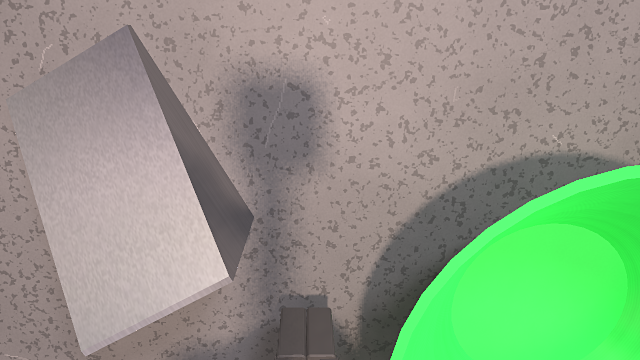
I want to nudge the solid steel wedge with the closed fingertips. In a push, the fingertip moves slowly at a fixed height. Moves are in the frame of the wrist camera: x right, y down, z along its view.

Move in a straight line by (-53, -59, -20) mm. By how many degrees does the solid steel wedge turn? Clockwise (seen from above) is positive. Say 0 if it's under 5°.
-12

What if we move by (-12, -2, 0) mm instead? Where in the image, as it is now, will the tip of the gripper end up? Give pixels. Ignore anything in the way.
(274, 326)

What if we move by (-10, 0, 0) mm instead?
(281, 330)

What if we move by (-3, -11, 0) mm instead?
(298, 302)

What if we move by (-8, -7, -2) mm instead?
(284, 314)

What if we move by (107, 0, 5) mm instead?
(569, 325)
